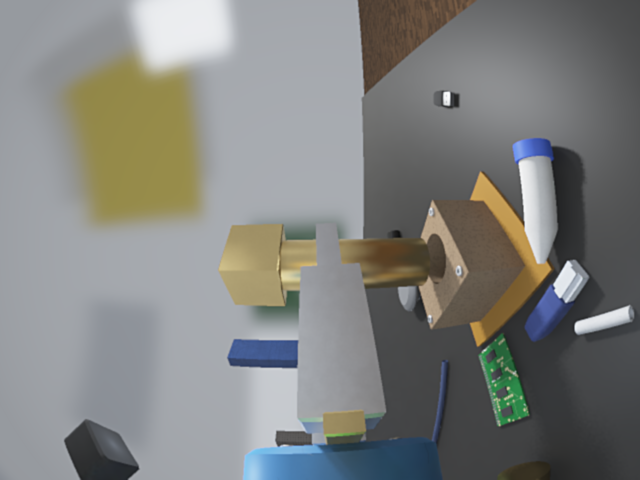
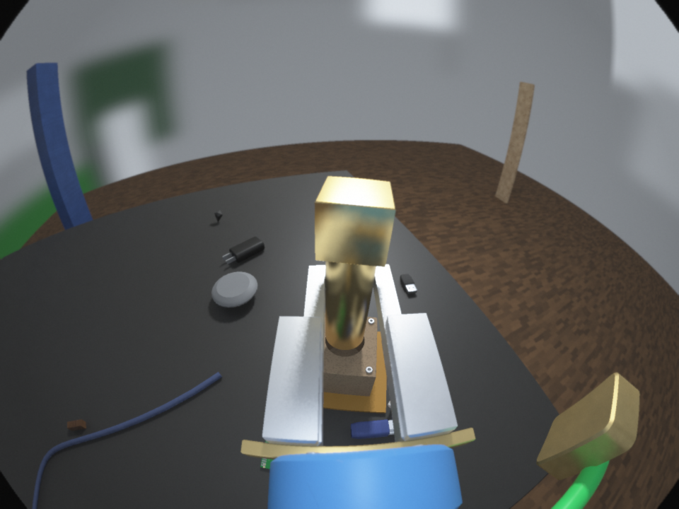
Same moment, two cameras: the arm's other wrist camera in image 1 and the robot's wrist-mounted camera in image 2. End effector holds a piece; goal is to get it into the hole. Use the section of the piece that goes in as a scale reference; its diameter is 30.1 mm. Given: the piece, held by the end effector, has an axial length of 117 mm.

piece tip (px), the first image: [420, 261]
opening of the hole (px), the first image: [434, 258]
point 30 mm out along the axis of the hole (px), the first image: [390, 261]
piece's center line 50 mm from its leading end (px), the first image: [341, 264]
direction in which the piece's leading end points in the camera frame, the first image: [1.00, -0.02, 0.00]
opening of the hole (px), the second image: [344, 339]
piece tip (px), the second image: [344, 333]
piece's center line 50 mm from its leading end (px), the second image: [348, 288]
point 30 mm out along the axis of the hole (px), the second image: [346, 317]
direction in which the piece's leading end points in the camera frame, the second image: [-0.05, 0.80, 0.60]
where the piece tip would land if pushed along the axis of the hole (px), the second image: [344, 341]
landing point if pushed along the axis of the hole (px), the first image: [435, 260]
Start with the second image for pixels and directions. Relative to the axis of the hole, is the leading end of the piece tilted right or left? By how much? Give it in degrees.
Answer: left, 1.3°
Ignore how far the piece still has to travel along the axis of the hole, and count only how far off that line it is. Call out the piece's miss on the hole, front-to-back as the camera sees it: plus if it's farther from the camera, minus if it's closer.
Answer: -1.3 mm
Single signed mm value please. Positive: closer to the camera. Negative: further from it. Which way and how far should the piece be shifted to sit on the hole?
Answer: -1.3
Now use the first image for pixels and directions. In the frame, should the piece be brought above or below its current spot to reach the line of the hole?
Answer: Above
